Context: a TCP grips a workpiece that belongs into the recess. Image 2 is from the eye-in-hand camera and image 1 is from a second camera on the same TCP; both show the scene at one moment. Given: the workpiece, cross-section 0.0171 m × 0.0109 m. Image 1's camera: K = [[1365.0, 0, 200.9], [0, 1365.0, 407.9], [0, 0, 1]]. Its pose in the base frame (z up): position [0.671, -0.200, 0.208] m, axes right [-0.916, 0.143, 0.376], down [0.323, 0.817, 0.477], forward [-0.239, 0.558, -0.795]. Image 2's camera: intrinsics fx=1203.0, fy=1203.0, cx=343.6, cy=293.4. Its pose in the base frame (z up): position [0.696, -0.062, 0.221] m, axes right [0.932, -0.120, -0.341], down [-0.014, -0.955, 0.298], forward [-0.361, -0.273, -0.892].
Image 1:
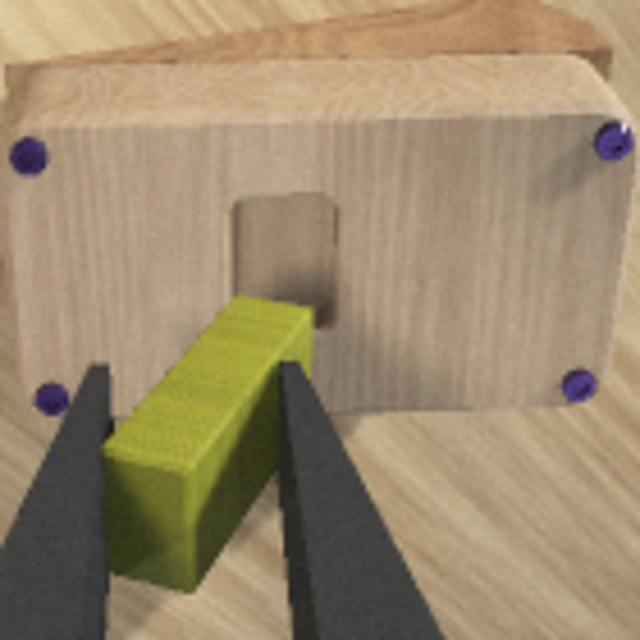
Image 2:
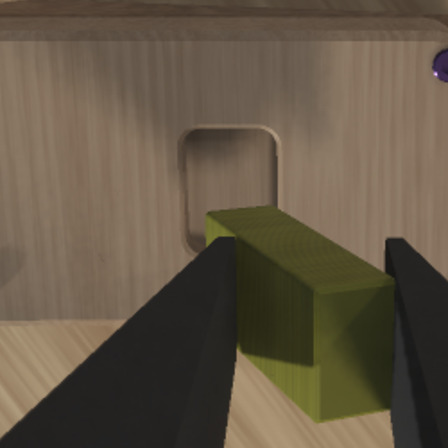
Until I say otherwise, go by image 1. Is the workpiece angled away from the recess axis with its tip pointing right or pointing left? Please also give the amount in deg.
Right, 24 deg
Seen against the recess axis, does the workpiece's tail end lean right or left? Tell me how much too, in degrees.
Left, 24 deg
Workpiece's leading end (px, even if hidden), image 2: (240, 263)
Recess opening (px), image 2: (230, 193)
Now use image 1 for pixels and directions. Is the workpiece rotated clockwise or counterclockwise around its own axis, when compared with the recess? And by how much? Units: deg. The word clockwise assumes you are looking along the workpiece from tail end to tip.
Clockwise, 1 deg
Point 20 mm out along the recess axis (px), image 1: (292, 329)
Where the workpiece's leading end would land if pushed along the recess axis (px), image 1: (261, 251)
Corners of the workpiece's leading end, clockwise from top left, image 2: (207, 214), (270, 208), (270, 310), (210, 318)
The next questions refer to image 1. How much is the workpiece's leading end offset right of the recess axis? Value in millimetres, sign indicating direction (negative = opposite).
-3.0
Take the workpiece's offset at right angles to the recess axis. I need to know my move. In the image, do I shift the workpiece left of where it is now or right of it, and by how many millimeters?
Right of it, 3.0 mm
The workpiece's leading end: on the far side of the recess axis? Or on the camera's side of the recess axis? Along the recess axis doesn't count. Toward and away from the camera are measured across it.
Camera's side
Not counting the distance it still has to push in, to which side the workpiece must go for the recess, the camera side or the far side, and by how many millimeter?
To the far side, 3.0 mm.
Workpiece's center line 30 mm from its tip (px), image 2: (323, 327)
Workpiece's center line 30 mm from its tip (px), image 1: (181, 478)
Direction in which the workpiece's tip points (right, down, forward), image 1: [0.39, -0.49, 0.78]
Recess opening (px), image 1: (283, 267)
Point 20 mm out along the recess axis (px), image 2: (222, 224)
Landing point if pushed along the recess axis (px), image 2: (250, 208)
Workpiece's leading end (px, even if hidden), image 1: (273, 357)
